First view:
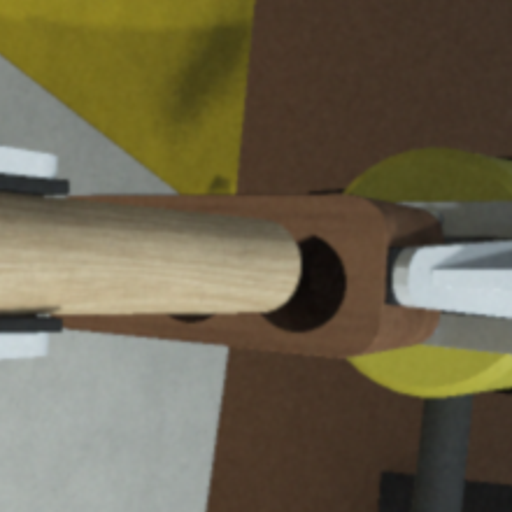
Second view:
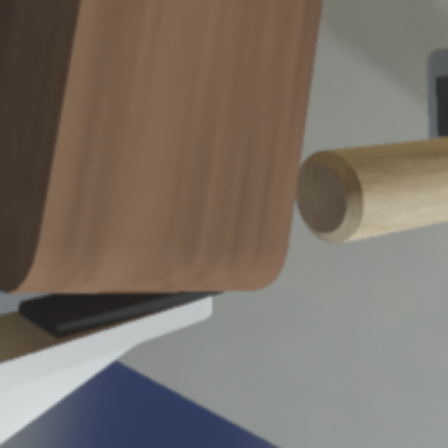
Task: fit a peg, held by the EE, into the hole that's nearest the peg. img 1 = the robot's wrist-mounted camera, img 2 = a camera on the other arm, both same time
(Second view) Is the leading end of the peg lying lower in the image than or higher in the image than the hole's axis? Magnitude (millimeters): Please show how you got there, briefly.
Tip at [320, 197], hole at [233, 167]
Gap along the axis ≈ 24.5 mm
Pushed straight in, it lands at [216, 189]
Its miss has a component of 23.3 px down in the image
Scale that way ≈ 6.37 px/mm
Offset = 23.3 / 6.37 = 3.7 mm
So: 3.7 mm lower
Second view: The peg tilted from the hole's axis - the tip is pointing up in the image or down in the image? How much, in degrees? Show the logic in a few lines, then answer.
Tip at [320, 197]
30 mm back along its center line: [423, 181]
If it were straight, that would be at [422, 206]
The difference has a component of 24.5 px up in the image
At about 5.09 px/mm, that's 24.5 / 5.09 = 4.8 mm
Its rear end leans asin(4.8 / 30) = 9° that way, so its tip points down in the image
So: 9° down
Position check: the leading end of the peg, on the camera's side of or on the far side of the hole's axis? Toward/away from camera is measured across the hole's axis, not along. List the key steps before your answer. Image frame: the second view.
The second view: tip at [320, 197], hole at [233, 167]
The first view: tip at [265, 265], hole at [296, 282]
Let g be the gap along the axis, d the offset away from the second view's camera, and s the offset downward in the second view
s ≈ 3.7 mm
In the second view it looks 15.9 mm out along the axis: 0.75 g - 0.67 d + 0.01 s = 15.9
In the first view it looks -3.0 mm across the axis (down is positive): -0.99 d + 0.17 s = -3.0
Solving: g = 24.4 mm, d = 3.7 mm
So: Far side
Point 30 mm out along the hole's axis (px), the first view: [229, 283]
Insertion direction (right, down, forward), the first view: [0.62, 0.00, 0.79]
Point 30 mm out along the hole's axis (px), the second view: [357, 180]
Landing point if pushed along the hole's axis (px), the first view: [316, 267]
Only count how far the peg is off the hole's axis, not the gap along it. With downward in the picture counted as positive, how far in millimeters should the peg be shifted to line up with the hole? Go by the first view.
+3.1 mm
